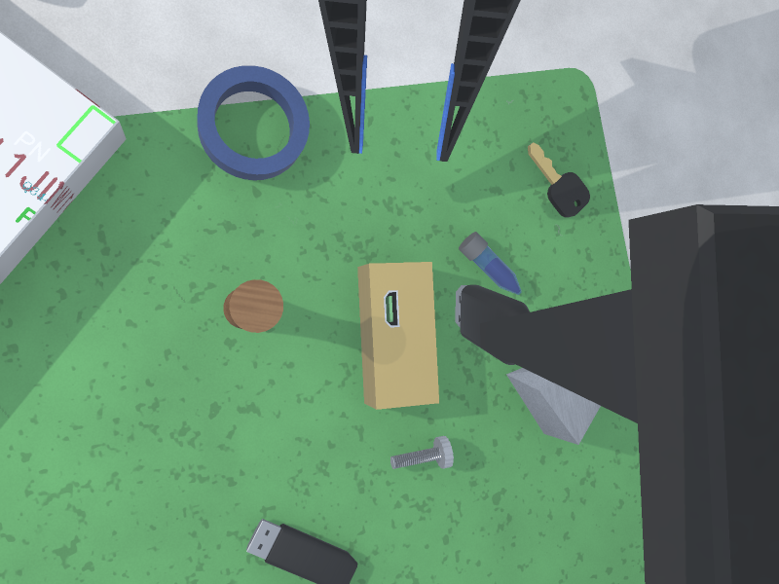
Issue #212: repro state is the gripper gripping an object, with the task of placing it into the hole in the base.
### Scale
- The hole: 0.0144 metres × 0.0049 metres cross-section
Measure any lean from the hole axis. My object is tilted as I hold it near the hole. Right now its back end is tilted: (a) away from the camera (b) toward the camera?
b
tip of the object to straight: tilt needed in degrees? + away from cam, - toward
-4.8°
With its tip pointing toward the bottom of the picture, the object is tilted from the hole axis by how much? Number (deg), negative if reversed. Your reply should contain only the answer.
-10.3
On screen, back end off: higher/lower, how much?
Lower, 10.3°
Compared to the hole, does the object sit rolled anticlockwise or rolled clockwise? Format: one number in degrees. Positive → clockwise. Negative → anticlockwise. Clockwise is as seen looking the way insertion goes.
0.9
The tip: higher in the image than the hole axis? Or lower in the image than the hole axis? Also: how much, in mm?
0 mm
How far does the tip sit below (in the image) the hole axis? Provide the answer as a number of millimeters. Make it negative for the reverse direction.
0
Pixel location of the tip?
(461, 306)
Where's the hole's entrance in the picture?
(391, 308)
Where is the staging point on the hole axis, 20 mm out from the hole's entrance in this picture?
(406, 308)
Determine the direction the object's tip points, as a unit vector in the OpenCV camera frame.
[-0.23, -0.14, 0.96]
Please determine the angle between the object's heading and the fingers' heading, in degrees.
11.3°
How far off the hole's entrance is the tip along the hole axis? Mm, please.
74 mm
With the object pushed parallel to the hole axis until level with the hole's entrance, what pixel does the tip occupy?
(393, 309)
